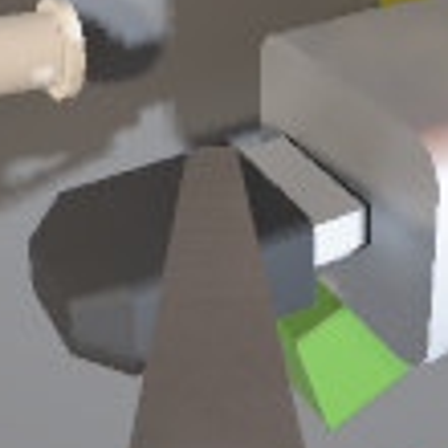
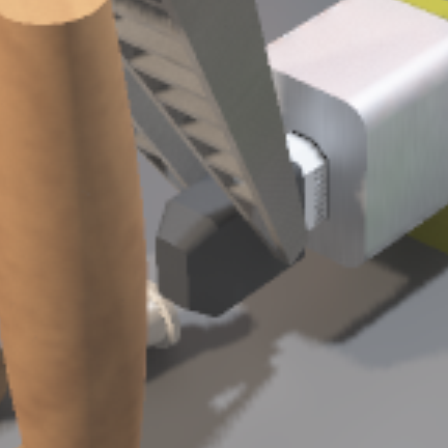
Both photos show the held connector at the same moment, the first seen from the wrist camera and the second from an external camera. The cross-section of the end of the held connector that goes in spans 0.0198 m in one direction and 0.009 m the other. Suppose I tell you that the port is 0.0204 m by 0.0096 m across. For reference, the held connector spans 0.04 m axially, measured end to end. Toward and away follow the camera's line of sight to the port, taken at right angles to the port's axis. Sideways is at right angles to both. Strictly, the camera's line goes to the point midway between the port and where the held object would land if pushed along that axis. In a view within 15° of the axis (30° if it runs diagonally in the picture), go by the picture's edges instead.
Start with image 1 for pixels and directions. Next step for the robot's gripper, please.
It's lined up and straight, so slide it straight in.

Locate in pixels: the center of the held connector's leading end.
(323, 197)

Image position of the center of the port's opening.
(325, 197)

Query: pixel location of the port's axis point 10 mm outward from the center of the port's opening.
(263, 219)

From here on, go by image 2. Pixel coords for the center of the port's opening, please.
(310, 180)

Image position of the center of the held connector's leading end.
(309, 181)

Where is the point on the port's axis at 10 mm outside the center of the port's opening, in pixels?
(276, 202)

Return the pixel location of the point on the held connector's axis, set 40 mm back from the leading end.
(172, 273)

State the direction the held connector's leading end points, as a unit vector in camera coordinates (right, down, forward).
[0.73, -0.45, 0.51]

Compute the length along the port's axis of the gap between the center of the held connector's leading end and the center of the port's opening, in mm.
0.2 mm

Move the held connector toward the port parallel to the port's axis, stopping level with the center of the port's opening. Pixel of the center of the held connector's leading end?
(310, 180)

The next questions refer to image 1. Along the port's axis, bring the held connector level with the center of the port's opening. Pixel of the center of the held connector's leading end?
(324, 197)

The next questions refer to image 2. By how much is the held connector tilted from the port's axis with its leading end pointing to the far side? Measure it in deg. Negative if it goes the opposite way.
0
